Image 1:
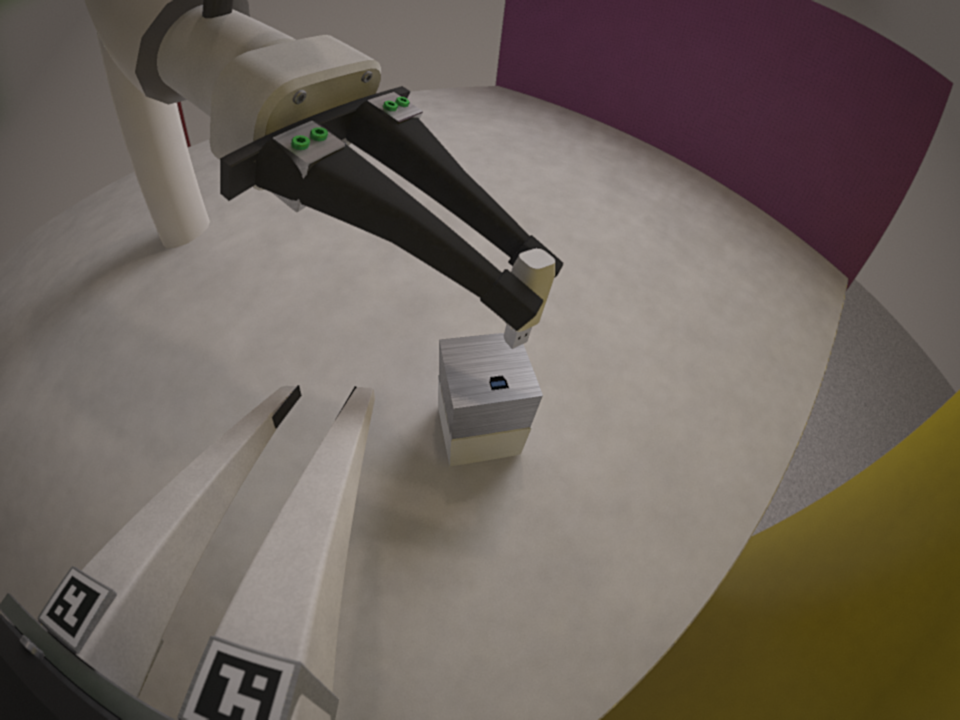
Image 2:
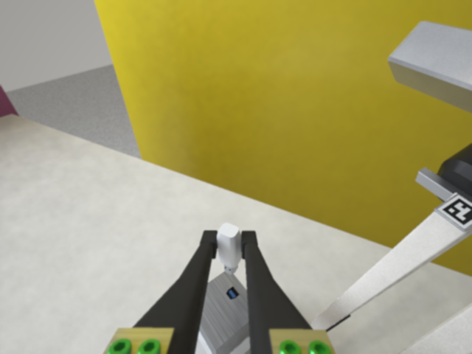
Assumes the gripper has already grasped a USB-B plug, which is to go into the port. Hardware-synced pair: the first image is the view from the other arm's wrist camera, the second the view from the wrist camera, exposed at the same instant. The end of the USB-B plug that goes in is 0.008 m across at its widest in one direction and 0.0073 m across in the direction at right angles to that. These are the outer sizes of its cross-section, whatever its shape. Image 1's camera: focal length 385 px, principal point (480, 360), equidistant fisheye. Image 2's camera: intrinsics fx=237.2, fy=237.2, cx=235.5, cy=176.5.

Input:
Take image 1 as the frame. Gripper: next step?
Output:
Tilt the USB-B plug's rear end 2° left, pivoting on its tip. Turn it 23° clockwise, as seen from its rear end. Shift the USB-B plug 2.6 mm left. Then push it straight in.

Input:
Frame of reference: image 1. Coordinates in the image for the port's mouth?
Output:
(498, 382)

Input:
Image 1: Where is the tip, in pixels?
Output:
(514, 340)

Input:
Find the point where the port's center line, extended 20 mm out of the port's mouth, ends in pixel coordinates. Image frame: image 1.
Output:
(504, 354)

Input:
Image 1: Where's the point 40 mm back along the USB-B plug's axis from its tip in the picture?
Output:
(536, 259)

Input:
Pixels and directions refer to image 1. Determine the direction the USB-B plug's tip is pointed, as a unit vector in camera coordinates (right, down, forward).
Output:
[-0.13, 0.63, 0.77]

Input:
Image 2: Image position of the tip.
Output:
(230, 269)

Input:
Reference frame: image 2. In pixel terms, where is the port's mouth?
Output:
(232, 293)

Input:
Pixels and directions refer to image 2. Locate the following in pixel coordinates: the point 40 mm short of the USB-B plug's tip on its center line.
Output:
(228, 230)

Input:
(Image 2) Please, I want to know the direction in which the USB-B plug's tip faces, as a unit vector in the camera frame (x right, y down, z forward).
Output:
[0.01, 0.81, 0.59]

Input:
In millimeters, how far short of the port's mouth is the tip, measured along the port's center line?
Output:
29.7 mm

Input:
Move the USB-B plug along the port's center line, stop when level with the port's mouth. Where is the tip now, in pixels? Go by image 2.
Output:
(231, 290)

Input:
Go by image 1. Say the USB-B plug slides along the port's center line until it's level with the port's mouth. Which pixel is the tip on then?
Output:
(504, 383)
